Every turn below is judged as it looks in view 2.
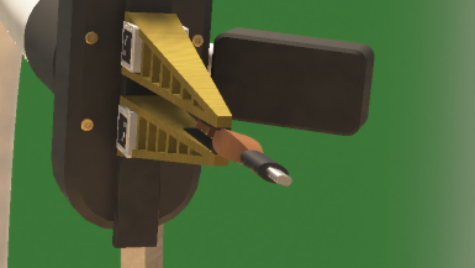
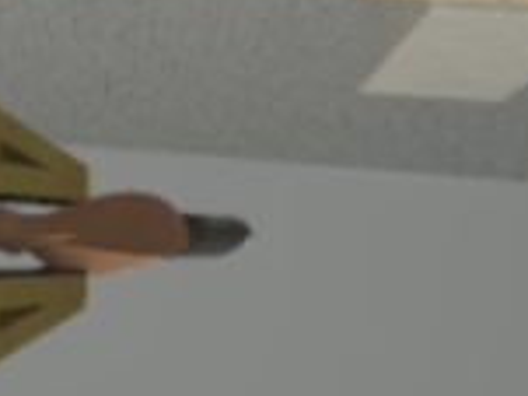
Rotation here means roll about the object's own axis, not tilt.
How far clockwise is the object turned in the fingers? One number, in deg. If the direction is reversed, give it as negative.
-17
